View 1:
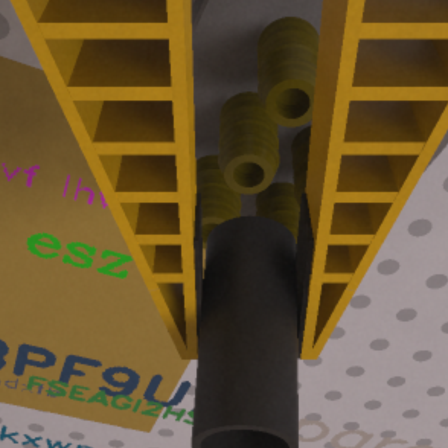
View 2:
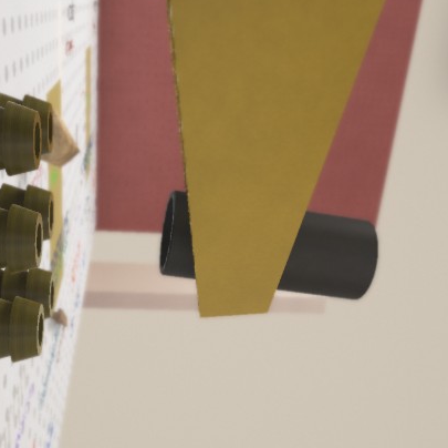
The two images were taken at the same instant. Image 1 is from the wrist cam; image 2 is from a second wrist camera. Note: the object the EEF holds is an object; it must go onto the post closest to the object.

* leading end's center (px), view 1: (251, 245)
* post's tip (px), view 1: (248, 174)
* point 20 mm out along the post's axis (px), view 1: (248, 235)
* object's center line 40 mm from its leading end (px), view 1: (245, 428)
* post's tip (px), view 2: (39, 240)
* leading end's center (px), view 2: (166, 232)
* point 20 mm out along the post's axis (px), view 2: (136, 243)
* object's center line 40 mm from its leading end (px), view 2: (344, 257)
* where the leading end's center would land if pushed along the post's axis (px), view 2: (38, 227)
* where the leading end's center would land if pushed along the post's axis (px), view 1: (250, 163)
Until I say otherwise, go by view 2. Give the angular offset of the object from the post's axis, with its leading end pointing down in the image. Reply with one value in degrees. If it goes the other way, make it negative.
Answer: -6
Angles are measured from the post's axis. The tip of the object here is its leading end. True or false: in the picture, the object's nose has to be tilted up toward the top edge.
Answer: False
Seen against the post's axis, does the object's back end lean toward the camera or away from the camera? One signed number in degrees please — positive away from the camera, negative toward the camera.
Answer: +3
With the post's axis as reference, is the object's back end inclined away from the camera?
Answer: yes
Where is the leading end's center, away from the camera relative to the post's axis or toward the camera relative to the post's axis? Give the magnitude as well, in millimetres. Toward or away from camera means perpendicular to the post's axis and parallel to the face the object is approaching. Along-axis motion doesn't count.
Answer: toward, 1.8 mm
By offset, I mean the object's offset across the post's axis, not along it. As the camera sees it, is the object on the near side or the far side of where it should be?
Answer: the near side
